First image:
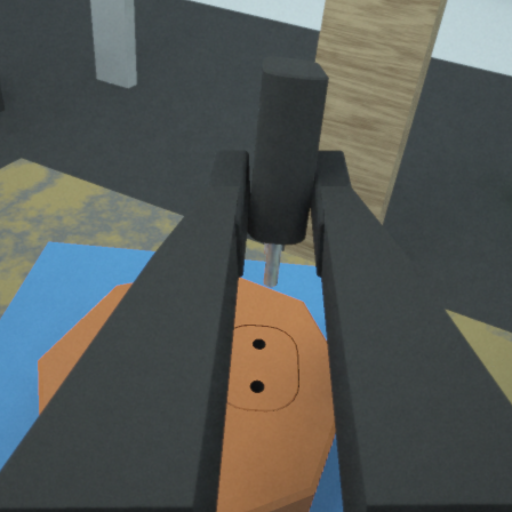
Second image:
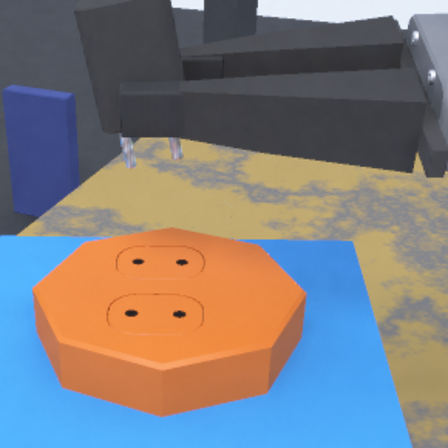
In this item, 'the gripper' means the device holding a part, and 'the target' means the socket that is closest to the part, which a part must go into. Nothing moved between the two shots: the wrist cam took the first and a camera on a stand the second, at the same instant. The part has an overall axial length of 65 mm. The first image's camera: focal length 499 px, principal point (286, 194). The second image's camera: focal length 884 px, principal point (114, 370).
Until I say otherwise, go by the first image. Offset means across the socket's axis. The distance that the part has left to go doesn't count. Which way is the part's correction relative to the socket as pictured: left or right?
Right

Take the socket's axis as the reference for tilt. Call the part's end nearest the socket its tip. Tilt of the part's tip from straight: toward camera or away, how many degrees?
Toward, 11°

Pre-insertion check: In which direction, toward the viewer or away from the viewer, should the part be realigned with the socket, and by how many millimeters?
Toward the viewer, 2.2 mm

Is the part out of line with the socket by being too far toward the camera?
No
